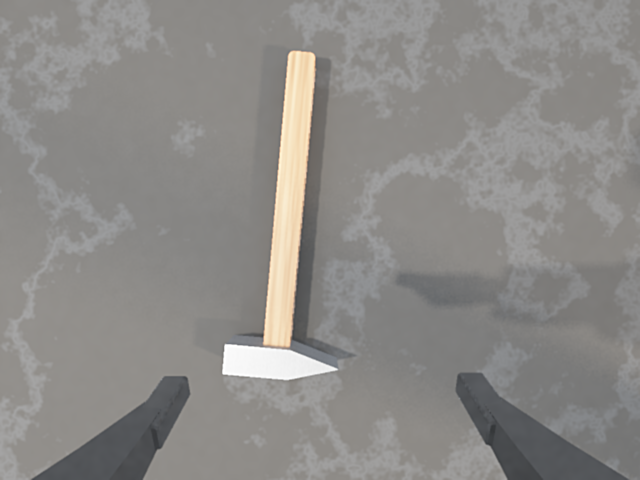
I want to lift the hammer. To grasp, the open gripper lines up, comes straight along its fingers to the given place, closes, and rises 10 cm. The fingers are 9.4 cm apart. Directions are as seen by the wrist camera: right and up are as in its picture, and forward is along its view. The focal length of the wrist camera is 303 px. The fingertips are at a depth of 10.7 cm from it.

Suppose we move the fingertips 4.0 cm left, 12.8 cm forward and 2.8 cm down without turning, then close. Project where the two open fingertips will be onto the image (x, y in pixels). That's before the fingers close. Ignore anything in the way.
(209, 342) and (330, 341)

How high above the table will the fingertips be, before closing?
1.0 cm

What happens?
It's held firmly, and lifts cleanly.

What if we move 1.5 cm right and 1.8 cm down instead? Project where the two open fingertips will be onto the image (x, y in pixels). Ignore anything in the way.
(232, 435) and (498, 431)

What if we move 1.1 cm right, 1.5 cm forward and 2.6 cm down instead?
(233, 432) and (467, 429)

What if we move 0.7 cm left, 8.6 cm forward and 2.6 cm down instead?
(236, 361) and (384, 359)
